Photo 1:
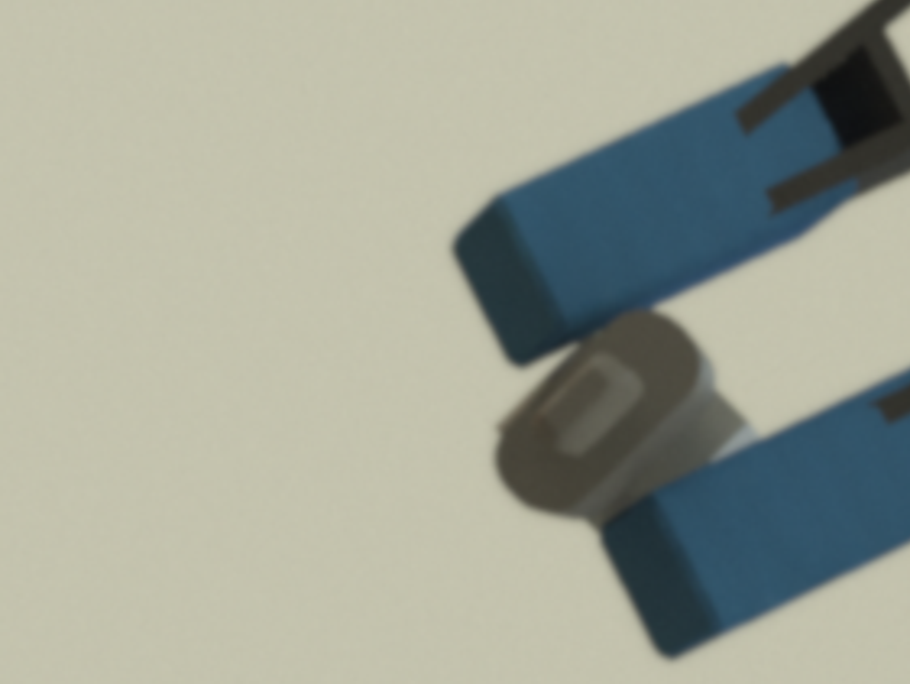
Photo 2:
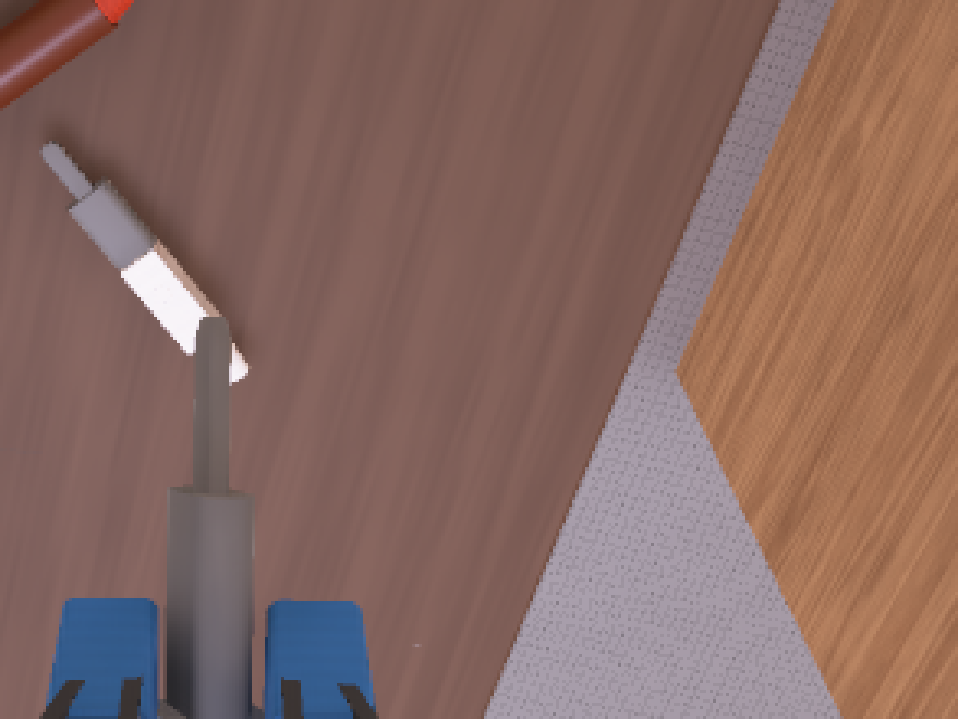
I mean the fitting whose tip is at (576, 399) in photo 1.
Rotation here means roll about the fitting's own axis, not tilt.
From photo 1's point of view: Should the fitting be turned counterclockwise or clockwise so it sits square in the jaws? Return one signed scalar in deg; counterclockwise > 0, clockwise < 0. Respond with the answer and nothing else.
-18

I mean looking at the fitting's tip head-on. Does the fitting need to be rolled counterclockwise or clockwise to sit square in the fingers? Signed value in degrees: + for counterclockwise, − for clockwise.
-18

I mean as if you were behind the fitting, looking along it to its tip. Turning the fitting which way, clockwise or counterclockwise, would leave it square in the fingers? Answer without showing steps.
counterclockwise

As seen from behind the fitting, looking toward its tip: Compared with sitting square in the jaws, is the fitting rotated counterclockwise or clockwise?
clockwise
